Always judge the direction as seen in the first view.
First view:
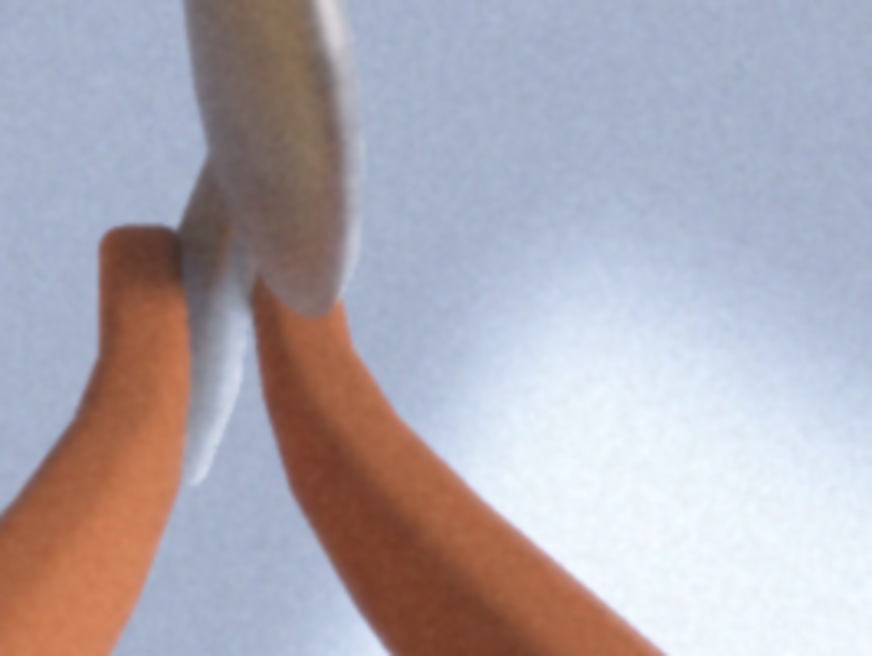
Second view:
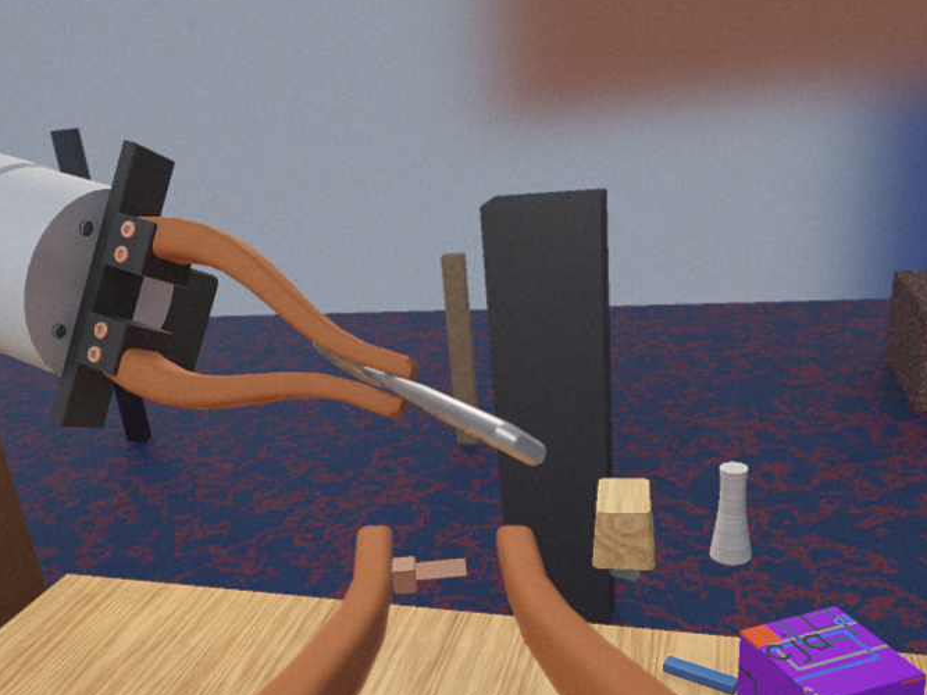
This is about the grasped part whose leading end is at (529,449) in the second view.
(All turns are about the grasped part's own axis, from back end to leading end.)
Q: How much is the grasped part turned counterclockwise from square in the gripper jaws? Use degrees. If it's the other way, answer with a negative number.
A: +14
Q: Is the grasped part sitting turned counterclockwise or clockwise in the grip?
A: Counterclockwise
